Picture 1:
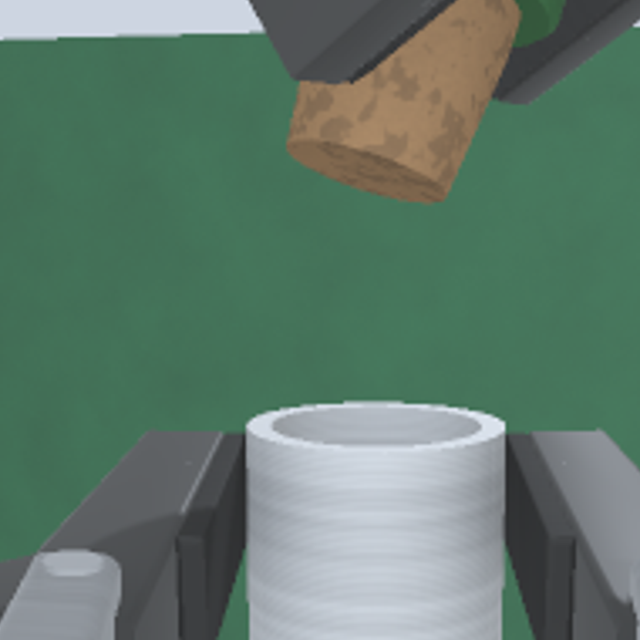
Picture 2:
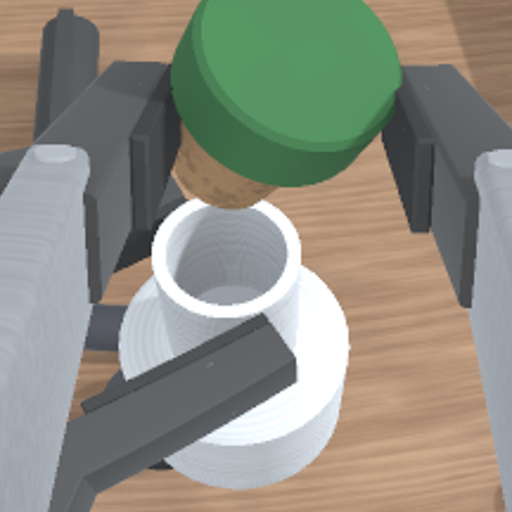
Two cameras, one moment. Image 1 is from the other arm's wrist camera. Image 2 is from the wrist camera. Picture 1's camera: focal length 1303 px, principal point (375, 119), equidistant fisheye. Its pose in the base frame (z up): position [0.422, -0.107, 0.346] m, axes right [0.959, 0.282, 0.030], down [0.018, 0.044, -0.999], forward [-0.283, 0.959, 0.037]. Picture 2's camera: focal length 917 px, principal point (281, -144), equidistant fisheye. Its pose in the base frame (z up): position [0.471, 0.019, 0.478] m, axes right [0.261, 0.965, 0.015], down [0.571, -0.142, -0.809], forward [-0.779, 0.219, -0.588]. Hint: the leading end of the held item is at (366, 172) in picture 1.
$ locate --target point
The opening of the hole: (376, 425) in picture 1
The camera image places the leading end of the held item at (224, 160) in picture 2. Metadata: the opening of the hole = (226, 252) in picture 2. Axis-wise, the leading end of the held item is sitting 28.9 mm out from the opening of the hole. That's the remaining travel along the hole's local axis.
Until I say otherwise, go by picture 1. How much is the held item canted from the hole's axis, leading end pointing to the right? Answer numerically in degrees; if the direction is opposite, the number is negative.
-17
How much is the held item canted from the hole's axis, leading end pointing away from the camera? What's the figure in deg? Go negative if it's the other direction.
-14
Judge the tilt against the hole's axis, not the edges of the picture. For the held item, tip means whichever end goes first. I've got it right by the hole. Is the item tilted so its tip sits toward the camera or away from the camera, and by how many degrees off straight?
Tip toward the camera, 14°
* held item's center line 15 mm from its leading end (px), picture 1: (404, 54)
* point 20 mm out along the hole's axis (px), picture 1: (376, 251)
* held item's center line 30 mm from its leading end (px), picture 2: (286, 72)
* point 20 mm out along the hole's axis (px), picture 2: (222, 197)
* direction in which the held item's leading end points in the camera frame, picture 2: [-0.36, 0.69, 0.63]
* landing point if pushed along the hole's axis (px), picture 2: (230, 244)
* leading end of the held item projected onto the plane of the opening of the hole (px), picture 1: (365, 422)
